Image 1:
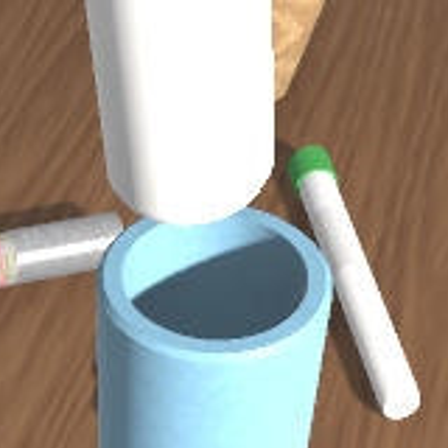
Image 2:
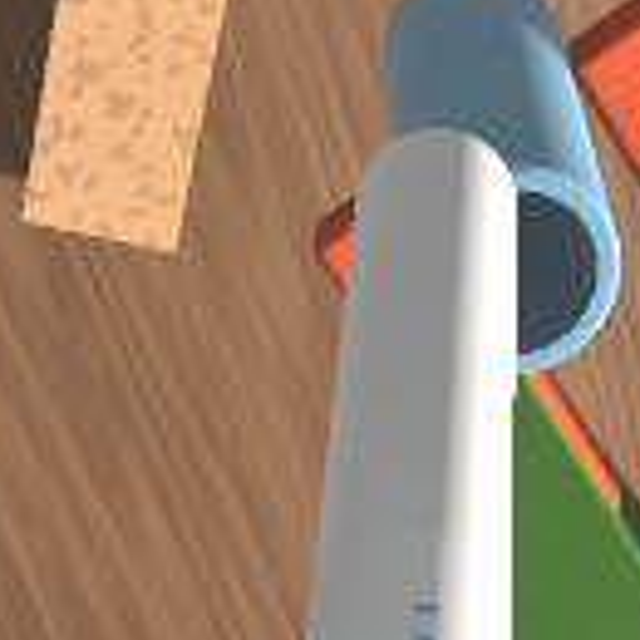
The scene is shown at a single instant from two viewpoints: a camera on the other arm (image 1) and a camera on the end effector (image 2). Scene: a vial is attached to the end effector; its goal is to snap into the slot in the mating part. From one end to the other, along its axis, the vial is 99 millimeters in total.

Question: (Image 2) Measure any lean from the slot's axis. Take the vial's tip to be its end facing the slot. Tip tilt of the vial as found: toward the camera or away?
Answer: As found, the tip is tilted 3° toward the camera.
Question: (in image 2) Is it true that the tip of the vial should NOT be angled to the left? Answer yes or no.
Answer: no
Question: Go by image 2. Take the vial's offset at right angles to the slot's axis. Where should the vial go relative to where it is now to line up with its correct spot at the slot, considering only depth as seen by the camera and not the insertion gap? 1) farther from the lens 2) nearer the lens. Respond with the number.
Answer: 1
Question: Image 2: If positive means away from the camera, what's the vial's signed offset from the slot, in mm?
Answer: -6.7 mm
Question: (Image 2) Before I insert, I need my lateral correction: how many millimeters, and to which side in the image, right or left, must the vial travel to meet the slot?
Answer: 4.3 mm, right
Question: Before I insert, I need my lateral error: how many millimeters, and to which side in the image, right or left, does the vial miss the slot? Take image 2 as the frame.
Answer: 4.3 mm, left
